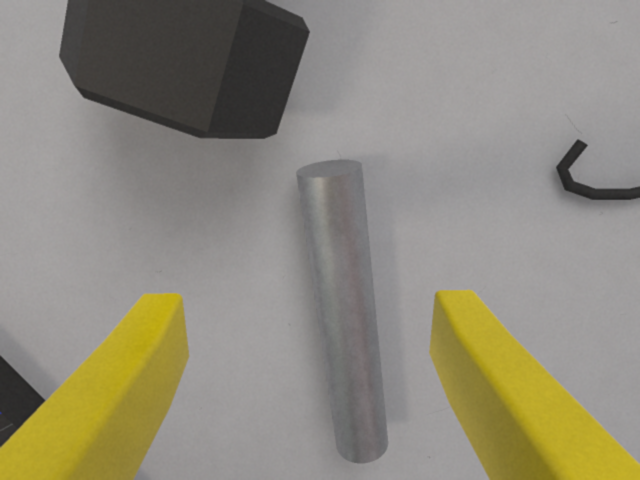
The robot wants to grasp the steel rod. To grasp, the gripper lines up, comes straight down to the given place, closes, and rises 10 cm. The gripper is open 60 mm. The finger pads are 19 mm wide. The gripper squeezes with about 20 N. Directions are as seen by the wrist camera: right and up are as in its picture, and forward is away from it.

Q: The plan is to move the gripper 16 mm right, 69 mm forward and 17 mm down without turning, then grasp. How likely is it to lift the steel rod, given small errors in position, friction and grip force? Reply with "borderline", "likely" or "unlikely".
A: unlikely

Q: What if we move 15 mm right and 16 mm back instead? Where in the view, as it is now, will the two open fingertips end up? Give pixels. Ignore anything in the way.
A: [237, 340] and [519, 337]

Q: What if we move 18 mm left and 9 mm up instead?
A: [112, 292] and [358, 289]

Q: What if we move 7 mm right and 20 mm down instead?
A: [213, 411] and [458, 407]

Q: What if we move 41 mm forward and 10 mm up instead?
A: [220, 274] and [403, 272]

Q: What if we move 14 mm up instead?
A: [186, 271] and [431, 269]
